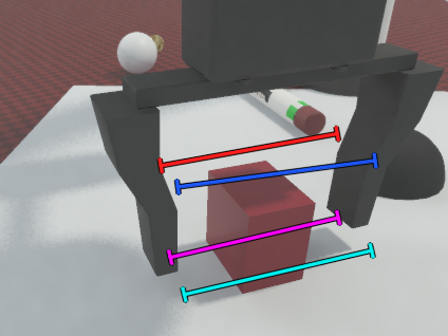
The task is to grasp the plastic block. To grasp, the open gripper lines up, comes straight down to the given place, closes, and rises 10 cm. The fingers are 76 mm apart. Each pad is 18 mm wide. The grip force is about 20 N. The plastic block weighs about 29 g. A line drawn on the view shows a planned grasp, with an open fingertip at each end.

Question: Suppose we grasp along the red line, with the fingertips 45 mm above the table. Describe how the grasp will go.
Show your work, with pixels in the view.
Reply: Open fingertips: [160, 165] and [337, 133]
Way in: clear.
Between the pads: nothing. They close 10 mm short of it.
Answer: The fingers miss it, and close on air.
